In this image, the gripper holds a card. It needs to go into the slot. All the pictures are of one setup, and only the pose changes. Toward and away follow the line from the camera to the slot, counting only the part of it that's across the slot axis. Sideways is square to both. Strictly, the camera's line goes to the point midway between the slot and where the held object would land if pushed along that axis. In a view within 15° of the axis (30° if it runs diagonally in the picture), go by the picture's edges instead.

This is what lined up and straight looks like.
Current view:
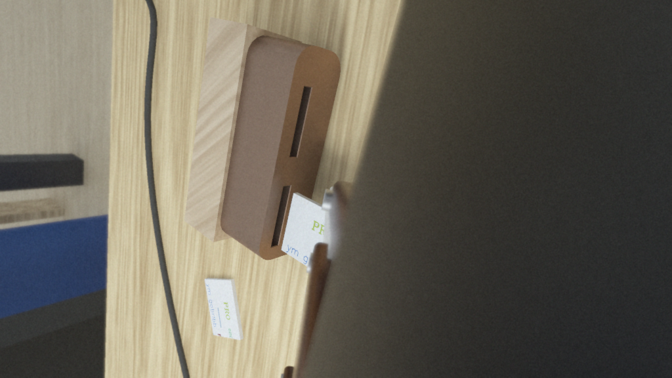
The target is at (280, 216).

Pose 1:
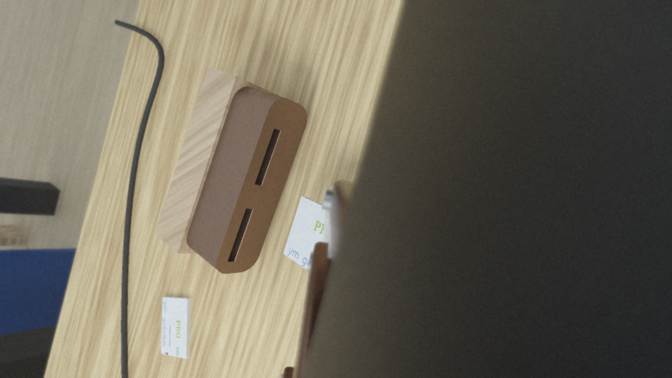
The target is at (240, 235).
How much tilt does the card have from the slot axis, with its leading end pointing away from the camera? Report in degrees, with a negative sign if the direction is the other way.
+9
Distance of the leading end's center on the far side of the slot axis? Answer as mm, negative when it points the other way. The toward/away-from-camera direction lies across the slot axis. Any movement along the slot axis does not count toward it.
-10
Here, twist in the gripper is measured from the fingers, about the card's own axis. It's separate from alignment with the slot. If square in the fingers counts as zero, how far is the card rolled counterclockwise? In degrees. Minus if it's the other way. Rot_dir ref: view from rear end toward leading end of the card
-11
